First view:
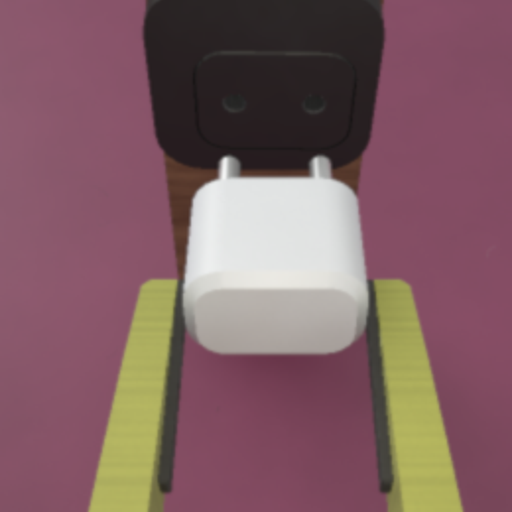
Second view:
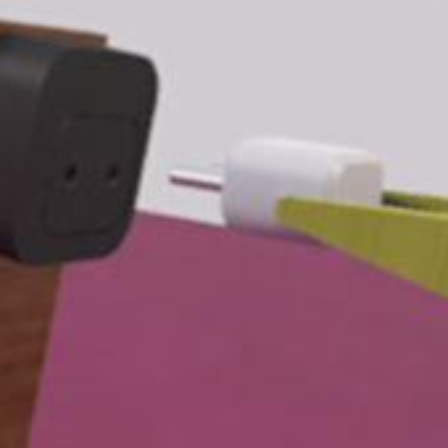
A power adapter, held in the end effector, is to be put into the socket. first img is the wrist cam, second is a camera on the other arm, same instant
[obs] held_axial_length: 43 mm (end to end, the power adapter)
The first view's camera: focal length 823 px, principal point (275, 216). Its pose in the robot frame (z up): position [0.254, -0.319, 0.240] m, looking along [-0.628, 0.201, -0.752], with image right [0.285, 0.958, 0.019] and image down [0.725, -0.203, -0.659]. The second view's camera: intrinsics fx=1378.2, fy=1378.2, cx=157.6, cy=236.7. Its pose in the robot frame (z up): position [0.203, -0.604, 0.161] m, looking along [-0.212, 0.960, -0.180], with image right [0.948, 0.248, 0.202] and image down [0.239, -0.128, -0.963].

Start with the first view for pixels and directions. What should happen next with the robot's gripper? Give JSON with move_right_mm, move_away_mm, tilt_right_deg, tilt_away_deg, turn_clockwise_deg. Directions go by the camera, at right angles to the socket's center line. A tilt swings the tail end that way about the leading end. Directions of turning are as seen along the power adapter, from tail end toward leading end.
{"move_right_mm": -0.1, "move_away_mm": 7.4, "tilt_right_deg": 0, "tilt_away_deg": 6, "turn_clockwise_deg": 1}
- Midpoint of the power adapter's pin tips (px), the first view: (274, 163)
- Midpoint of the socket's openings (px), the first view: (274, 103)
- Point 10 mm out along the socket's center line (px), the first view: (274, 132)
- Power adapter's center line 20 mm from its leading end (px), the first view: (275, 229)
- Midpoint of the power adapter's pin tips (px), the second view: (192, 173)
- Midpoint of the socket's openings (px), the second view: (93, 175)
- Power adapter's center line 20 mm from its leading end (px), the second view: (266, 185)
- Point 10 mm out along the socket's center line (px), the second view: (126, 185)
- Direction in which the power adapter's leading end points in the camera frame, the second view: [-0.86, -0.17, 0.49]
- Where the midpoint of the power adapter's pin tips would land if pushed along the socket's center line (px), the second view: (98, 146)
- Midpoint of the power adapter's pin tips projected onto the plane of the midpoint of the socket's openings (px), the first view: (275, 79)
